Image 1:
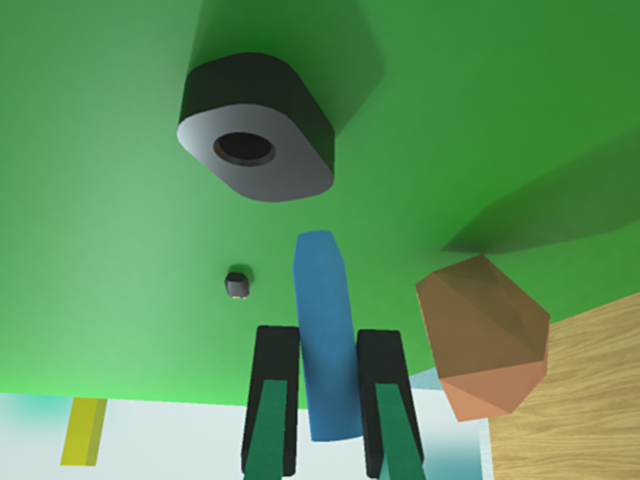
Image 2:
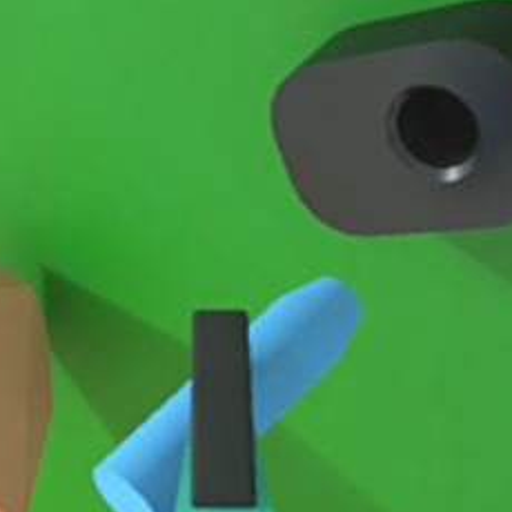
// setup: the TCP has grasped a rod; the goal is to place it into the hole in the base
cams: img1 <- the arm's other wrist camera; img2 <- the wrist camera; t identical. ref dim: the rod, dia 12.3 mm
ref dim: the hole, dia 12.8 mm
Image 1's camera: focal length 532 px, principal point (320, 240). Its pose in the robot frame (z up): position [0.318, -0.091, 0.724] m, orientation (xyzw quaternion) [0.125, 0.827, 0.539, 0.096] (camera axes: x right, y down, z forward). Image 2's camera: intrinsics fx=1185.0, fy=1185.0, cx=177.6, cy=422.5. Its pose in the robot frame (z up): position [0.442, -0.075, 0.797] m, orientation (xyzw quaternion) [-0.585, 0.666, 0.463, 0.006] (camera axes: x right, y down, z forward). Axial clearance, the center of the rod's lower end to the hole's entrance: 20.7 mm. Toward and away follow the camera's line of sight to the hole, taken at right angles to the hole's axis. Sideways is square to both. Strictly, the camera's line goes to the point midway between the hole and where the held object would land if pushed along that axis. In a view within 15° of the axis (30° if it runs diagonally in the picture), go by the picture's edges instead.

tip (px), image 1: (314, 234)
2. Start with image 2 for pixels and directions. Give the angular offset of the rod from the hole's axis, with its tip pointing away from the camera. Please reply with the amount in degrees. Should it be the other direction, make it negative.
-12
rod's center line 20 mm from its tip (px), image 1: (324, 319)
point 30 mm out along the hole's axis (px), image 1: (233, 264)
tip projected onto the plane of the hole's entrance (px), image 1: (317, 159)
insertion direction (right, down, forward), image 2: [0.55, -0.61, 0.57]
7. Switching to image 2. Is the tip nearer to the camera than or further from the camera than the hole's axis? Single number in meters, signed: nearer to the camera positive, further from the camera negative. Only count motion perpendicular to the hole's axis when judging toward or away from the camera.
-0.0171
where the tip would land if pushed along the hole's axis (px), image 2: (401, 227)
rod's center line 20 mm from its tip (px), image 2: (250, 384)
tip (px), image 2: (339, 300)
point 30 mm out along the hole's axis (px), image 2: (335, 241)
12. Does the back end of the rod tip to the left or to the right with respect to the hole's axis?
left
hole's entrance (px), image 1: (244, 150)
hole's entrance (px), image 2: (432, 133)
